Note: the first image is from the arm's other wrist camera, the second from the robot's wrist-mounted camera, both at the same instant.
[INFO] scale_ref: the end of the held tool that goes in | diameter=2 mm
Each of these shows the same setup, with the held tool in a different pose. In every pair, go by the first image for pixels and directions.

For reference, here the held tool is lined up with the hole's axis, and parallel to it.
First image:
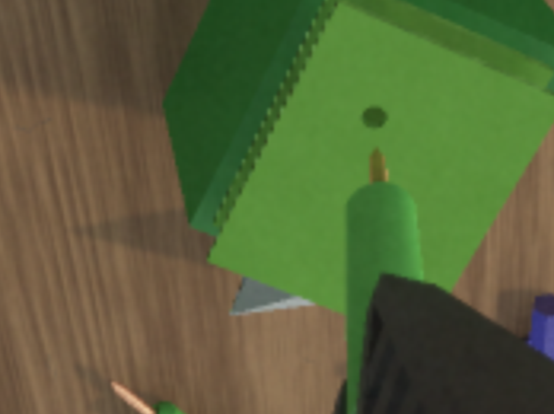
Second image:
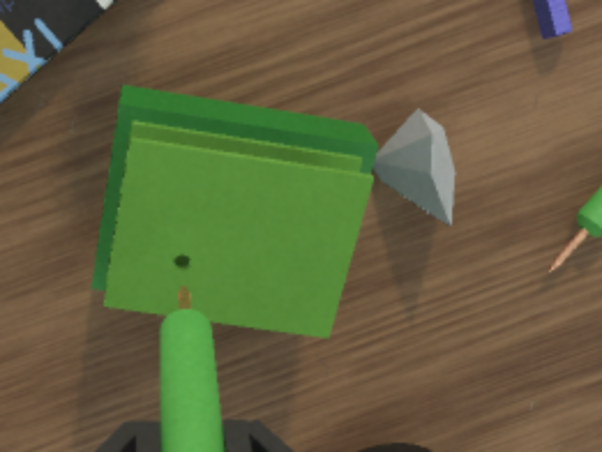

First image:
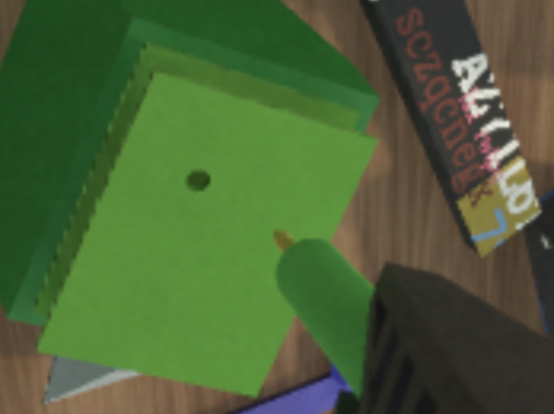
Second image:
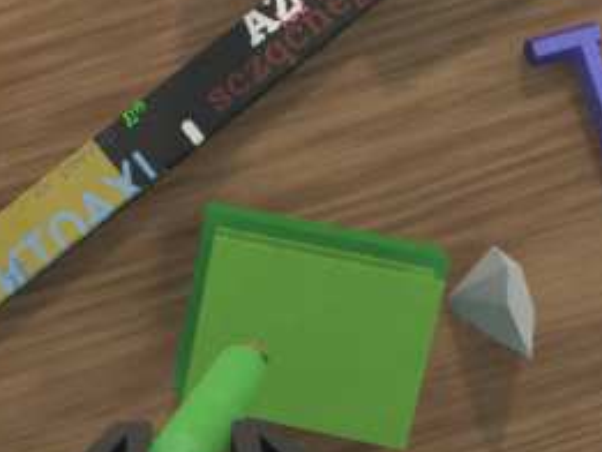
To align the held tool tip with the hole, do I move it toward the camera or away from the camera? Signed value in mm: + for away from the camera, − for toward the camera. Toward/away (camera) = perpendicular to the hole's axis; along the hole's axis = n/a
-4
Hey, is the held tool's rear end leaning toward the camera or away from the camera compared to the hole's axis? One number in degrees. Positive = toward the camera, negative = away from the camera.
10
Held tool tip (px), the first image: (275, 231)
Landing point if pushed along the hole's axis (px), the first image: (255, 186)
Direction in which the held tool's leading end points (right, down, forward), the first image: [-0.32, -0.14, 0.94]

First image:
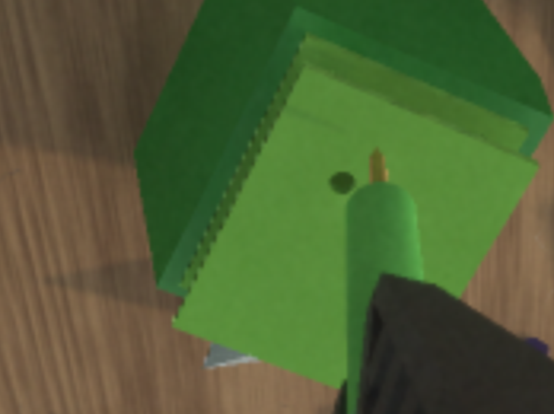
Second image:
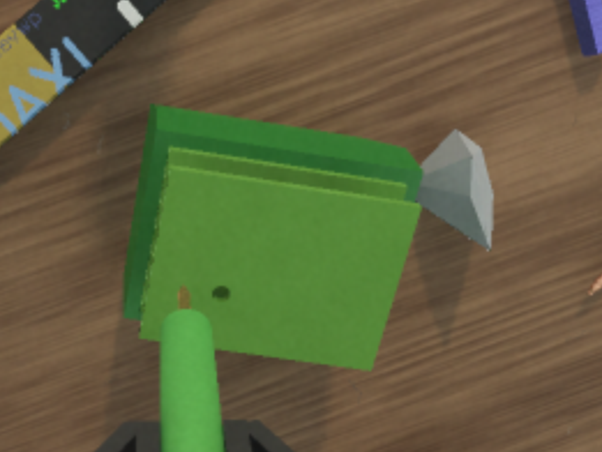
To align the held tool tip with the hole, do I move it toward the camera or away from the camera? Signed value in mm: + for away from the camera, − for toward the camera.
5
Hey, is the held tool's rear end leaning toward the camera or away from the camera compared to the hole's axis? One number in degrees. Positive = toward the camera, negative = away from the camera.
0
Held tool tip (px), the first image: (376, 148)
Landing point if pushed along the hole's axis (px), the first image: (375, 143)
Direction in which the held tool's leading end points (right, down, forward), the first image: [-0.01, -0.39, 0.92]

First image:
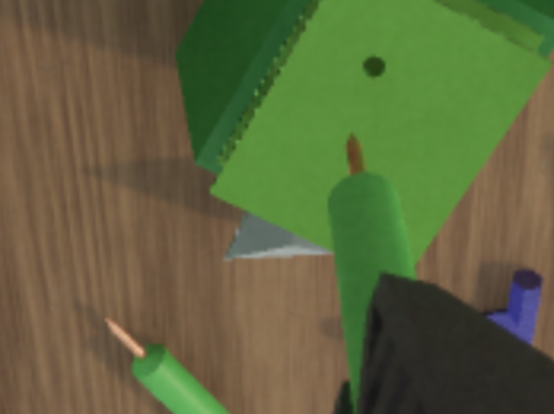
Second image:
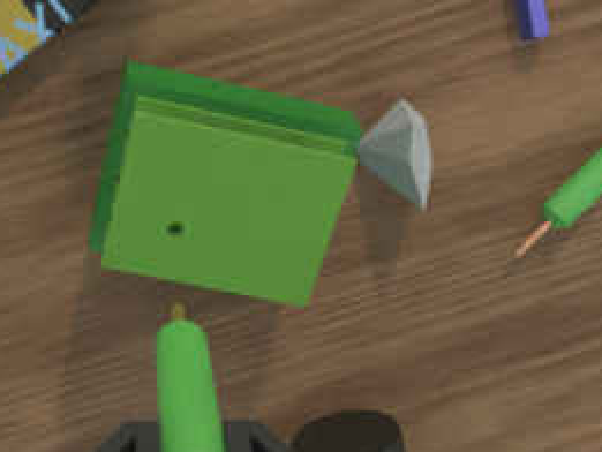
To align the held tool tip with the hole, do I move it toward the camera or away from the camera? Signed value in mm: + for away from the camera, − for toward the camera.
1
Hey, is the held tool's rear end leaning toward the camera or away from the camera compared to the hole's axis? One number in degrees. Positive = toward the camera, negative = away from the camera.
-3
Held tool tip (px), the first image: (351, 133)
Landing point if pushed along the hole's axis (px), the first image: (354, 60)
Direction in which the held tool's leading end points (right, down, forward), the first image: [-0.09, -0.43, 0.90]
